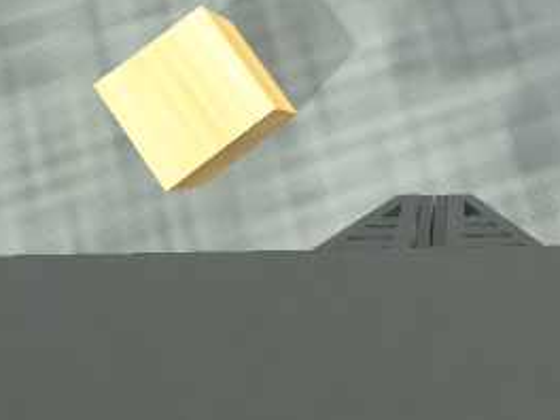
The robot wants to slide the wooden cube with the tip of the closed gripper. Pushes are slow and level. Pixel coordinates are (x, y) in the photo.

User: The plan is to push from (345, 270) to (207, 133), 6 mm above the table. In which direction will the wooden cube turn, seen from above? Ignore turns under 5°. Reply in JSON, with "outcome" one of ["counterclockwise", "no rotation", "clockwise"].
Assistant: {"outcome": "clockwise"}
